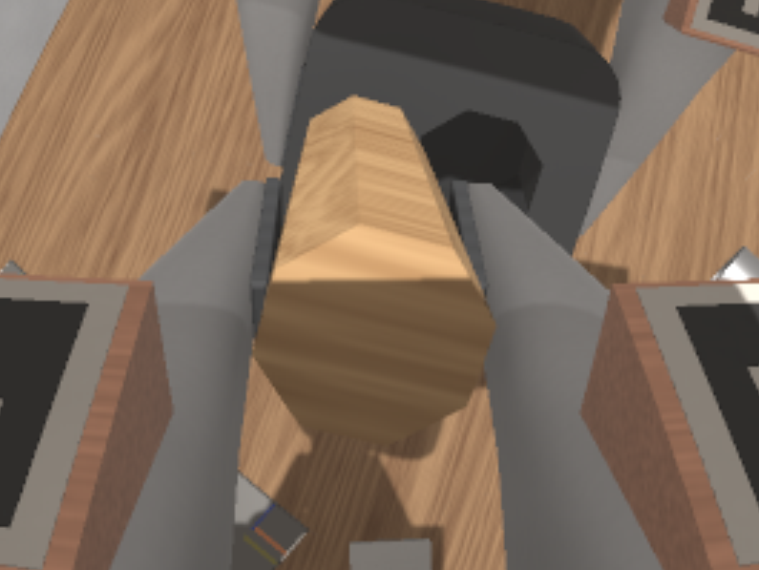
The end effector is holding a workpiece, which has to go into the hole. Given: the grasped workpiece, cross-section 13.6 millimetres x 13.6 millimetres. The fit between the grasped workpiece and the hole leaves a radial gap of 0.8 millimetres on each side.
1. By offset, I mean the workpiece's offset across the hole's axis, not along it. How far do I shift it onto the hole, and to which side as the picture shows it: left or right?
14 mm to the right
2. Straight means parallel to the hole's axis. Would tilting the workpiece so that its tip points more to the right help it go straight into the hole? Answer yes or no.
yes
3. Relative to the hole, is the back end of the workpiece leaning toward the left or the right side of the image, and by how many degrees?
Toward the right side, 5 degrees
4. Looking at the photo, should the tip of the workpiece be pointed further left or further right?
It should be pointed further right.
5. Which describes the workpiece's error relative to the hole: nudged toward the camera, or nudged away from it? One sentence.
It's nudged toward the camera.
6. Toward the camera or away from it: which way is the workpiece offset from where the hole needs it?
Toward
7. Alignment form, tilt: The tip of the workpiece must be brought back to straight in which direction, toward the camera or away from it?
The tip must be brought back 7° toward the camera.
